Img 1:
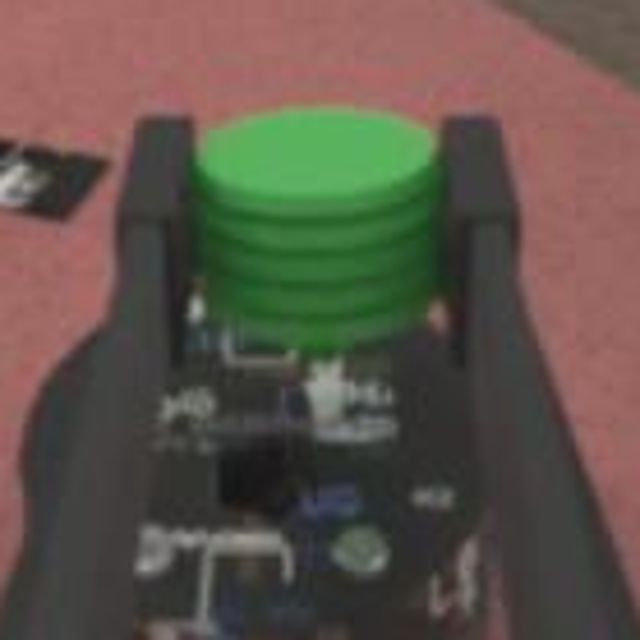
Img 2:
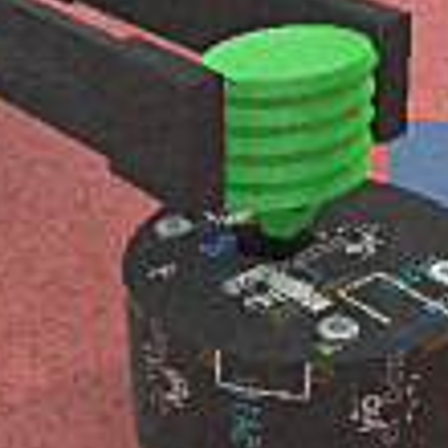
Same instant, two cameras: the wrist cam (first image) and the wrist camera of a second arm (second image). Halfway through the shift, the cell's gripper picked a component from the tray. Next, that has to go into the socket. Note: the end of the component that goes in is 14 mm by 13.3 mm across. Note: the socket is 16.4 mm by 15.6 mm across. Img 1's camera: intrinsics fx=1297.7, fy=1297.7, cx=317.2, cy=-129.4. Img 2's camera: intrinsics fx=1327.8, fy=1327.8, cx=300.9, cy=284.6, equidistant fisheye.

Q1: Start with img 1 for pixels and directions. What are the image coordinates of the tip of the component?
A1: (323, 349)

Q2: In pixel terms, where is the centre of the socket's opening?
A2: (264, 473)

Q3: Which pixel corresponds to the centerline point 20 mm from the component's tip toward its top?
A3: (318, 229)

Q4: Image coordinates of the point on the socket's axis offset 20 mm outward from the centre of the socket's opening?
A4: (262, 352)

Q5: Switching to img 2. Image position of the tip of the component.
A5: (282, 229)

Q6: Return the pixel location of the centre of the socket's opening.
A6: (272, 239)

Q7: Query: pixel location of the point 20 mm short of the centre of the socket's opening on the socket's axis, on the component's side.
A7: (272, 142)

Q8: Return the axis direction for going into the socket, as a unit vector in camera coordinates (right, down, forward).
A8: [-0.01, 0.85, 0.53]

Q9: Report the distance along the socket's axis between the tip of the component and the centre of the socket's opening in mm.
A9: 10.2 mm

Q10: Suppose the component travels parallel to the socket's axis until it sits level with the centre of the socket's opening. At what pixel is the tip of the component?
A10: (282, 279)

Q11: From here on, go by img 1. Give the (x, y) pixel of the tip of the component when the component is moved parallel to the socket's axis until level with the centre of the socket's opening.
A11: (323, 407)

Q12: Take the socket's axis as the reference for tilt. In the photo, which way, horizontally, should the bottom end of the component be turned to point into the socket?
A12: Left

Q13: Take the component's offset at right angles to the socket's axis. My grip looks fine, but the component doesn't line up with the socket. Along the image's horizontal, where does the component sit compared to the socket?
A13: To the right of it.

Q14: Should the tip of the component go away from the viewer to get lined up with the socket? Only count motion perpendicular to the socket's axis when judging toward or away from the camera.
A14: No
